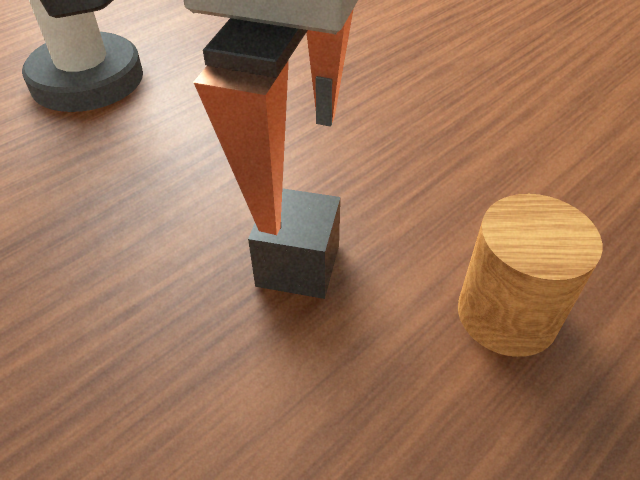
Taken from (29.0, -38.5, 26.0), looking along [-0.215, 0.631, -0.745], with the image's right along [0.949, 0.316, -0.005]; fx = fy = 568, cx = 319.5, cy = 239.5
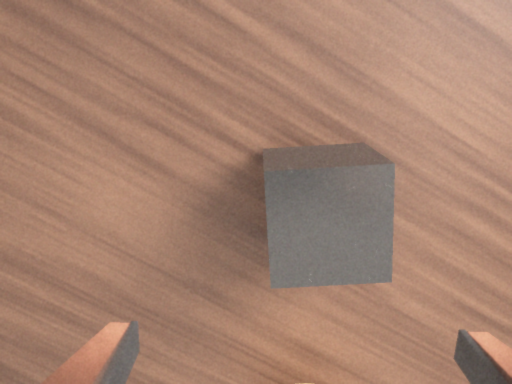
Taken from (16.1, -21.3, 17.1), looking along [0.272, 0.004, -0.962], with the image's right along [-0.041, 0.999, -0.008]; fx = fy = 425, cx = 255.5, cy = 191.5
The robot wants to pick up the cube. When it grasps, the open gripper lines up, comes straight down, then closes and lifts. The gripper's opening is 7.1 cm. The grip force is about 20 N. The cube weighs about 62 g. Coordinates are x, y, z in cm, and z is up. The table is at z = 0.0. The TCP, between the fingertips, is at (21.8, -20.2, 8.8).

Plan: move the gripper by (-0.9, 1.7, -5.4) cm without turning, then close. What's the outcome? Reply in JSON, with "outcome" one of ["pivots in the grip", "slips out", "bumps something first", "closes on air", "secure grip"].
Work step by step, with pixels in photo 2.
Open fingertips: (230, 221) and (438, 226)
Their height above the table: 3.4 cm
Way in: clear.
The fingers overlap it by 0.7 cm from their tips.
Width at the pads: 4.1 cm
Once gripped, the pads press on it about 5° from head-on.
Weight: about 62 g
Center of mass: (321, 209), 0.1 cm horizontally from the middle of where it's gripped
The pads can hold that.
Answer: {"outcome": "secure grip"}
